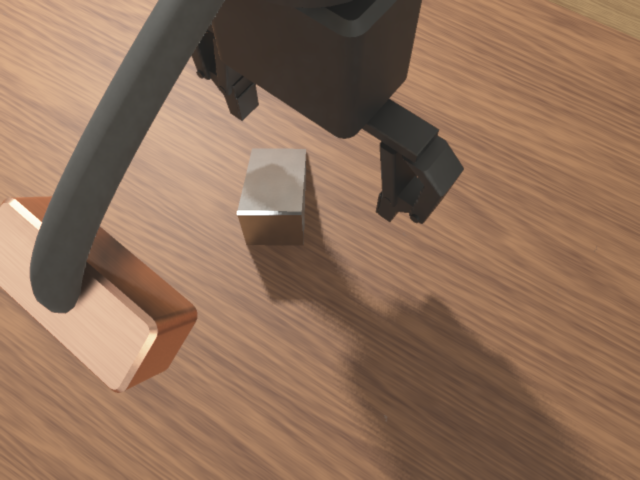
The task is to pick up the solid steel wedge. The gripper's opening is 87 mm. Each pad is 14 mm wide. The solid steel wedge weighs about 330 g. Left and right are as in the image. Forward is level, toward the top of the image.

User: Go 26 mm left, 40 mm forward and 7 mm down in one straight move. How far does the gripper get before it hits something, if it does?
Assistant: All the way
